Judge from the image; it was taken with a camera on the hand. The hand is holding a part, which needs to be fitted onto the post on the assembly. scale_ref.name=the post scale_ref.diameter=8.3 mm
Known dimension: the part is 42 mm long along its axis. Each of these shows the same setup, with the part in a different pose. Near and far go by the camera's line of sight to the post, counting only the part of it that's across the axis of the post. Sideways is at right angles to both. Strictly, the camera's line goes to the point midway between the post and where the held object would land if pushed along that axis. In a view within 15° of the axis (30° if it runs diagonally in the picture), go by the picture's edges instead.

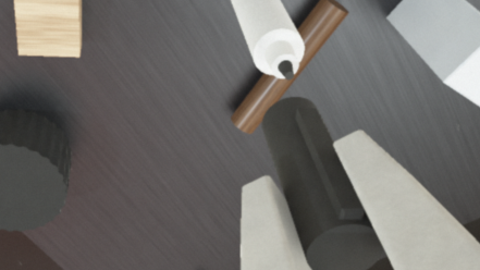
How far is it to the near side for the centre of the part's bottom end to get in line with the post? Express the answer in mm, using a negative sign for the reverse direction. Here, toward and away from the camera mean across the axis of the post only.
-5.0
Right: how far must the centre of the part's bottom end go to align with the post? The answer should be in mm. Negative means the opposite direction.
4.1
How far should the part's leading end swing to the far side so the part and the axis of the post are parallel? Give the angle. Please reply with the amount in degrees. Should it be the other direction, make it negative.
0
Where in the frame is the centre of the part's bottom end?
(290, 120)
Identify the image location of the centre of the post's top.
(289, 75)
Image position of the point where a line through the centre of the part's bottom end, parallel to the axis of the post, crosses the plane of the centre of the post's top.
(268, 67)

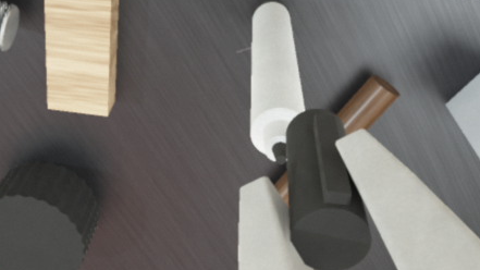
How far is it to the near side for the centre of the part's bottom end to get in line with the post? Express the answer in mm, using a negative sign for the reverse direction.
-6.1
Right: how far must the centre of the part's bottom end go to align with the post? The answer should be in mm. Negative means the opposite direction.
-8.4
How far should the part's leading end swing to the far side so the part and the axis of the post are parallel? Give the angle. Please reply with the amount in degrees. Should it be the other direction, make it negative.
-3
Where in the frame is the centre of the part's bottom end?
(314, 134)
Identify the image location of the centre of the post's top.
(280, 159)
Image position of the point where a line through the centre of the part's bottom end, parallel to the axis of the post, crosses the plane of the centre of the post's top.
(314, 133)

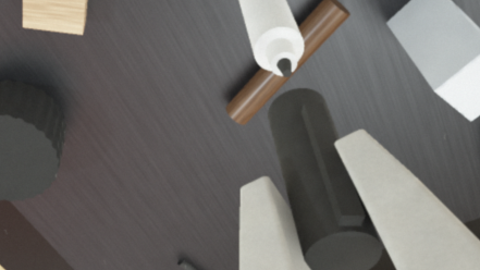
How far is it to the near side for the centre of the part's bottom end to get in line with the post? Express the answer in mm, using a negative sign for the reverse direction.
-9.2
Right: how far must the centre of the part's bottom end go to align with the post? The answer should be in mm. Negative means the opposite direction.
0.8
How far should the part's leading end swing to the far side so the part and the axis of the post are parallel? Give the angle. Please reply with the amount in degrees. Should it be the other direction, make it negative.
3
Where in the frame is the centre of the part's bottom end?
(296, 111)
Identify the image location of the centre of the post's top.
(287, 73)
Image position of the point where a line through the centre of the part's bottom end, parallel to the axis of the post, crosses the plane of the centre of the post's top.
(275, 47)

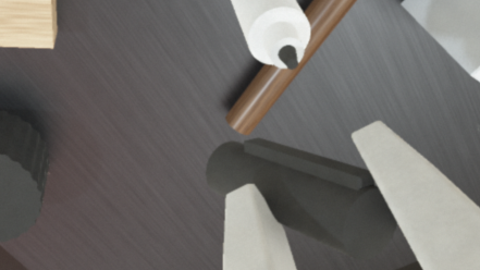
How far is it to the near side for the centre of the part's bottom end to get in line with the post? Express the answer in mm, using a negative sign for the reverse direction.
18.6
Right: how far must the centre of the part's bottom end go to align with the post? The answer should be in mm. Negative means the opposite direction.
20.7
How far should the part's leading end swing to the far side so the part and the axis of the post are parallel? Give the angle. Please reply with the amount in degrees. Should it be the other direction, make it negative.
-10
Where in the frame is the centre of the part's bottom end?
(228, 168)
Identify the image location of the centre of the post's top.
(292, 64)
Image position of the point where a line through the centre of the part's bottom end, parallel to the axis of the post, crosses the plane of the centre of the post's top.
(226, 157)

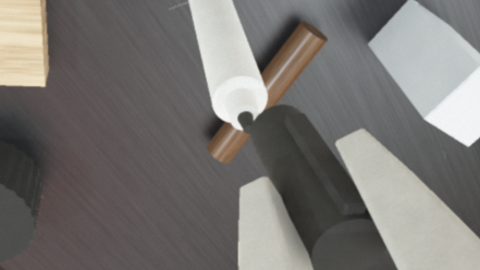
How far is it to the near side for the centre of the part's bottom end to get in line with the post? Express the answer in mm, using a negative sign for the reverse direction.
-2.4
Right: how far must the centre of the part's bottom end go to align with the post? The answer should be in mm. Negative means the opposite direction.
-6.3
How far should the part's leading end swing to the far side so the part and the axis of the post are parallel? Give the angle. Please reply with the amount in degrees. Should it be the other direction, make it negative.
-2
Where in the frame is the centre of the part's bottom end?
(277, 129)
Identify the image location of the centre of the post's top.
(248, 129)
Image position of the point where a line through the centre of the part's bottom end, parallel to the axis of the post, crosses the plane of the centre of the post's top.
(271, 113)

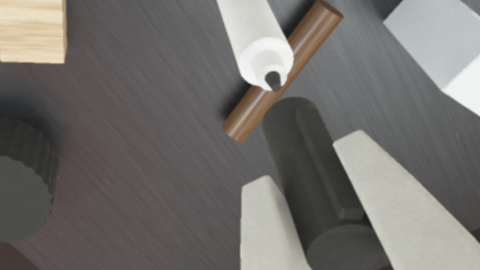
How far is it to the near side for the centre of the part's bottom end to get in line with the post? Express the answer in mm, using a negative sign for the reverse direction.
0.0
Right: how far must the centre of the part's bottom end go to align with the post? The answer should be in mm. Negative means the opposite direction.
0.0
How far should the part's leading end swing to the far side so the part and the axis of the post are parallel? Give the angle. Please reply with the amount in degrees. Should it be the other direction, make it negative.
0
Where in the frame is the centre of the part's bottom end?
(290, 120)
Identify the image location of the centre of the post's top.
(276, 88)
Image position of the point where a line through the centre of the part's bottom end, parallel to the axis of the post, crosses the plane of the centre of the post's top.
(276, 88)

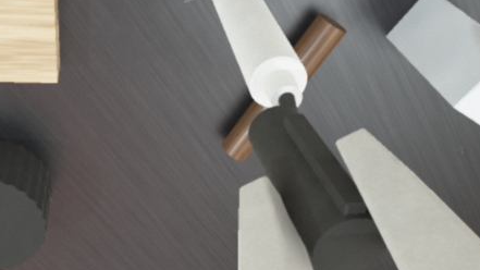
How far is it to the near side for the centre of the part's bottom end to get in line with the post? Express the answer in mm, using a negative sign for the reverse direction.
0.7
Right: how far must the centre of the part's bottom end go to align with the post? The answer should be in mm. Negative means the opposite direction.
5.3
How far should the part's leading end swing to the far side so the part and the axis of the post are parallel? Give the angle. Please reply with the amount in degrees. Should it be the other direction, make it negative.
-1
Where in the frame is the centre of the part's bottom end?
(275, 129)
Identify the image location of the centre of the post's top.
(292, 110)
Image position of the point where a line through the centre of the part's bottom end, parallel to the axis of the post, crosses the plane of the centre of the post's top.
(272, 122)

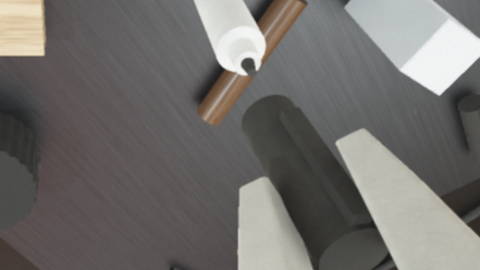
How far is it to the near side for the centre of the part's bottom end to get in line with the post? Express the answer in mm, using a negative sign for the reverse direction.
-6.0
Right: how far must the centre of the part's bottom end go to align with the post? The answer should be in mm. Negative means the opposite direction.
1.2
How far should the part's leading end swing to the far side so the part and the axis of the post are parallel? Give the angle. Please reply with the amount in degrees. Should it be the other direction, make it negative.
5
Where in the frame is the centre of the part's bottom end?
(268, 118)
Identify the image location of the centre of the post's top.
(252, 73)
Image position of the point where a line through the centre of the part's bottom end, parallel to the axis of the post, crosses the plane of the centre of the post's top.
(240, 58)
